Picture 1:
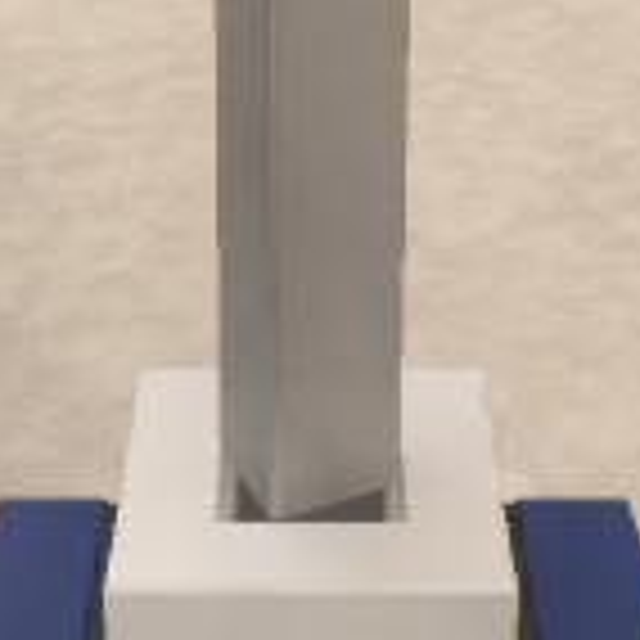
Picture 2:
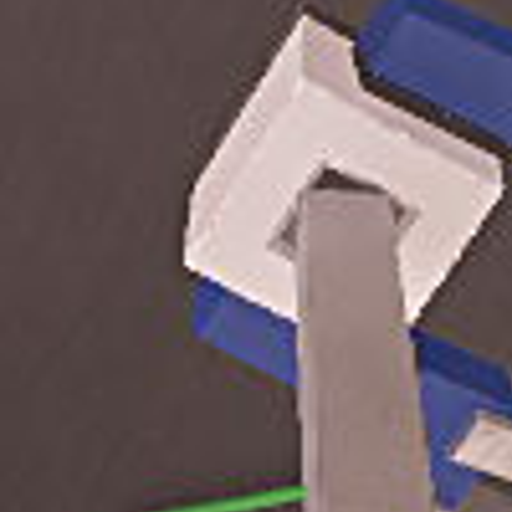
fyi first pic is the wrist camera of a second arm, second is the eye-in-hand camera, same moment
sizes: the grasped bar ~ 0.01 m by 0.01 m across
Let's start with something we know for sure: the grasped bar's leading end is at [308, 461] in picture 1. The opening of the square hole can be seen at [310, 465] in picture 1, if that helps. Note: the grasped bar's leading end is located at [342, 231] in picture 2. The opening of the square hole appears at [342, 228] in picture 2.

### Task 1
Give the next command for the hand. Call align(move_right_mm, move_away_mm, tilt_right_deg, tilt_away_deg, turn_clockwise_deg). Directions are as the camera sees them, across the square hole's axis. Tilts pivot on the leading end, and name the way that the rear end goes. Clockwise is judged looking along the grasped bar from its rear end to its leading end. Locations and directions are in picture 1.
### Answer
align(0.2, 0.0, 0, 2, 25)
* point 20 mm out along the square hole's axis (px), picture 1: [310, 207]
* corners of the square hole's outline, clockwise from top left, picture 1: [238, 422], [383, 422], [390, 511], [231, 511]
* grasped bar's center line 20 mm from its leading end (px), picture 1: [309, 207]
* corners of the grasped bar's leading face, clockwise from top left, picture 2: [302, 188], [391, 194], [381, 273], [293, 267]
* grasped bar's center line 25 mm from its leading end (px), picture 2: [352, 341]
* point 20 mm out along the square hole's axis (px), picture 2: [344, 312]
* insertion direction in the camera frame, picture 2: [-0.05, -0.37, 0.93]
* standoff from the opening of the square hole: 0.3 mm
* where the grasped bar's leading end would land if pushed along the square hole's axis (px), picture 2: [342, 229]
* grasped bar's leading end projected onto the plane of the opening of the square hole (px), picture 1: [308, 465]

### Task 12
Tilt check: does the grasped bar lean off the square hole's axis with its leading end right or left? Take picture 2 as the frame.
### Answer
left

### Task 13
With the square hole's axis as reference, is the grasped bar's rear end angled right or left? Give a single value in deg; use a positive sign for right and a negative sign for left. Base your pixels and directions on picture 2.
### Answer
+1.9
